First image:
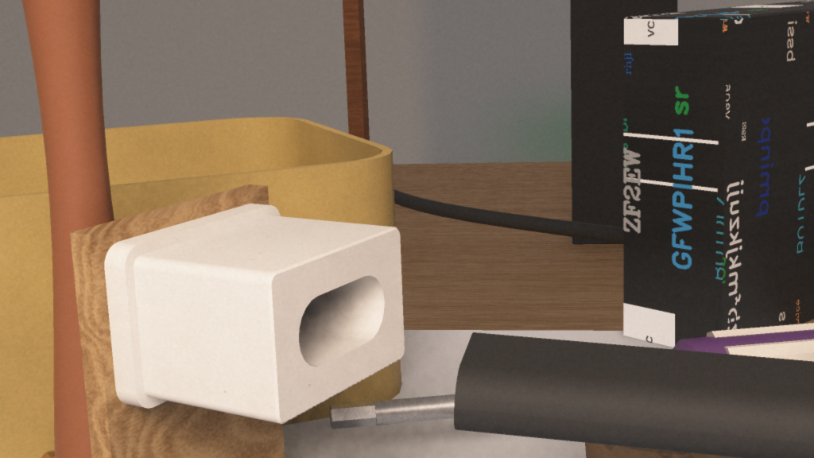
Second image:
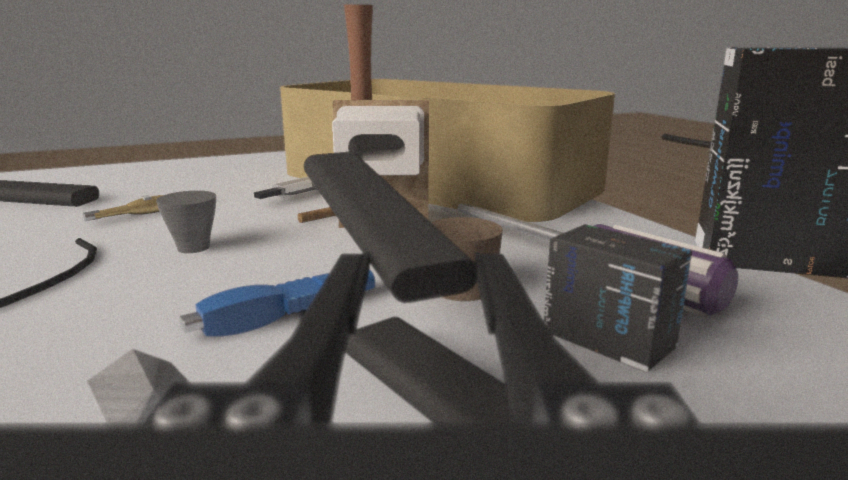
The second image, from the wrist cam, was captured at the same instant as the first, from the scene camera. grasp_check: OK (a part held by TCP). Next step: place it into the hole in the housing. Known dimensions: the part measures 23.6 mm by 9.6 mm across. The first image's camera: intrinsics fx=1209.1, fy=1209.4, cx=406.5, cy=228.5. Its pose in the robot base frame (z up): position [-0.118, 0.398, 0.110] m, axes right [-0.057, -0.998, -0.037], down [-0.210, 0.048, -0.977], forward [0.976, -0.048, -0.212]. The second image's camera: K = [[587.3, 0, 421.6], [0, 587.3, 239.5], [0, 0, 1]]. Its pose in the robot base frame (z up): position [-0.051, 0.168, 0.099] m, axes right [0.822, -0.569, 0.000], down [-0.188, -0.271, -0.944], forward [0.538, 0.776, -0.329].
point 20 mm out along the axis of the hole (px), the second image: [373, 156]
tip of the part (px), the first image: [464, 379]
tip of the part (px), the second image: [332, 164]
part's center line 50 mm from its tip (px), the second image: [367, 203]
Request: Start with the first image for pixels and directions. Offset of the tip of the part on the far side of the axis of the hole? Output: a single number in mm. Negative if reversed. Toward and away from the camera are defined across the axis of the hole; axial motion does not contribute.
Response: -14.2
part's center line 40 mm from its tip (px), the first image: [740, 404]
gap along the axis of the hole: 32.5 mm
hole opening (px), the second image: [376, 147]
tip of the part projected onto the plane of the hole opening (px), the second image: [342, 149]
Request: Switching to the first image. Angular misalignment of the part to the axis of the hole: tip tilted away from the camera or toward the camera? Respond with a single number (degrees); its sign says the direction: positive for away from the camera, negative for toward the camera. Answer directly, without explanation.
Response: -22
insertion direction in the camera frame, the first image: [-0.85, -0.08, 0.52]
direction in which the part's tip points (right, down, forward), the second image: [-0.37, -0.37, 0.85]
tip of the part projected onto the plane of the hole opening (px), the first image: [290, 350]
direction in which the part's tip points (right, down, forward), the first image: [-0.98, -0.07, 0.16]
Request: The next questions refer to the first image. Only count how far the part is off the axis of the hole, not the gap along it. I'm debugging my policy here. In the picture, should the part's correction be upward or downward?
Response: Upward
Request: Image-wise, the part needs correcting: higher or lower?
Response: Higher
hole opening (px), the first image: [343, 319]
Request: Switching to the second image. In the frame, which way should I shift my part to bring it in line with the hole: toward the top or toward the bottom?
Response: top
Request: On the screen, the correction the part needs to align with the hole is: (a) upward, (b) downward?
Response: (a) upward
